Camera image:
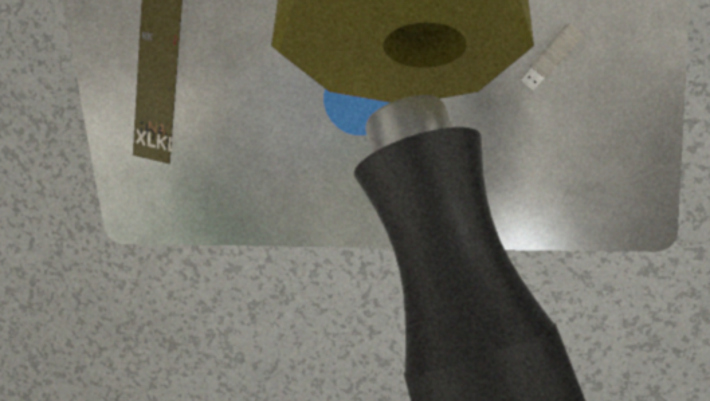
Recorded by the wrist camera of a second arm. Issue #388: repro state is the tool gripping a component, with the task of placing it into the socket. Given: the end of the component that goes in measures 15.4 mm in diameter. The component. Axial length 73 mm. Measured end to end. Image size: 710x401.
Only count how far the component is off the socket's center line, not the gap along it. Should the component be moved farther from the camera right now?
No

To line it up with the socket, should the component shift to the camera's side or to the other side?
the camera's side
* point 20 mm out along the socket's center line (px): (426, 143)

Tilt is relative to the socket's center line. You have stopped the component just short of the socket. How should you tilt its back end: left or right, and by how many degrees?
Left, 17°

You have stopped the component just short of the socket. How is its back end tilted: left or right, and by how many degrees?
Right, 17°
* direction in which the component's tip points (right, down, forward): [-0.29, -0.88, 0.38]
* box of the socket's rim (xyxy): [383, 22, 466, 67]
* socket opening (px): (424, 46)
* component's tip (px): (404, 115)
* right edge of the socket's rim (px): (466, 46)
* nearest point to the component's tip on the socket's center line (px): (425, 111)
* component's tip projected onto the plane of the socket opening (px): (405, 51)
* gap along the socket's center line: 14 mm

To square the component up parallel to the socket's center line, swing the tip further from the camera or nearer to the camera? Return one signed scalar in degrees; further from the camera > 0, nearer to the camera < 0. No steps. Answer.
0

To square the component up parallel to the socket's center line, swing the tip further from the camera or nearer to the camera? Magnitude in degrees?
0°
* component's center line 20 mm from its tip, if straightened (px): (404, 223)
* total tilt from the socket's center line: 17°
